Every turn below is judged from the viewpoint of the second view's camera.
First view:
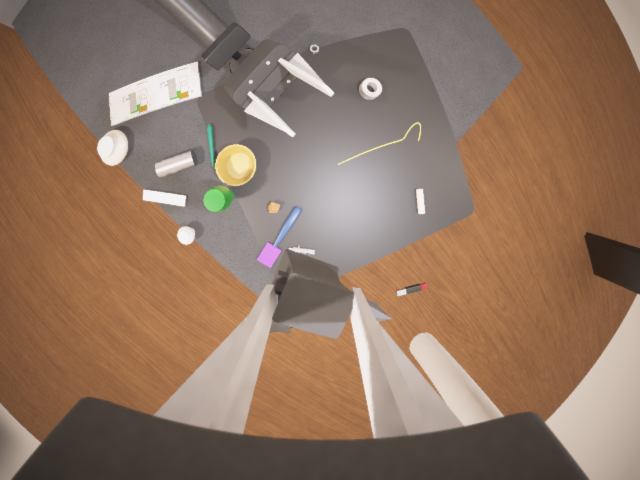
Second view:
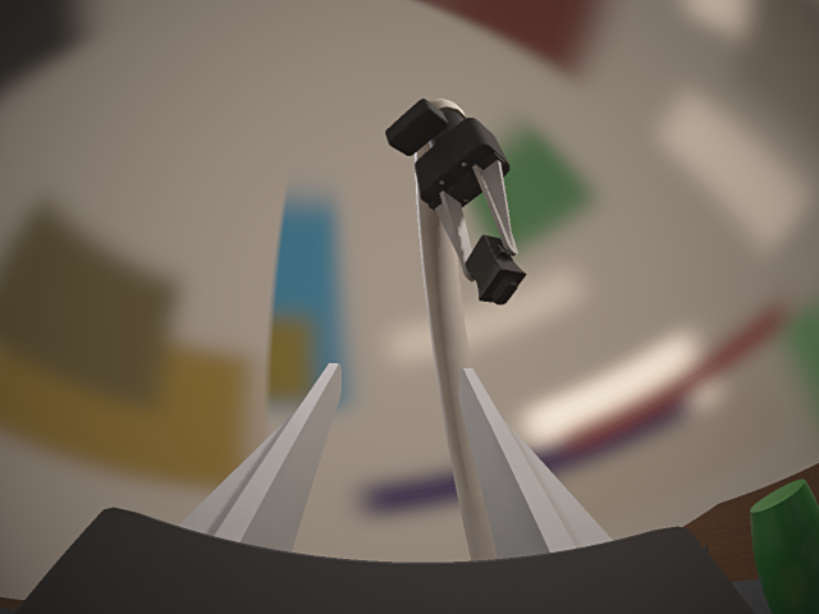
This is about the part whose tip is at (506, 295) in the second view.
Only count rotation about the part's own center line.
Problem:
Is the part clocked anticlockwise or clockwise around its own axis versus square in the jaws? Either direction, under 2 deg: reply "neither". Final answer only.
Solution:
anticlockwise
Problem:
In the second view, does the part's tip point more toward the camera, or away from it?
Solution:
toward
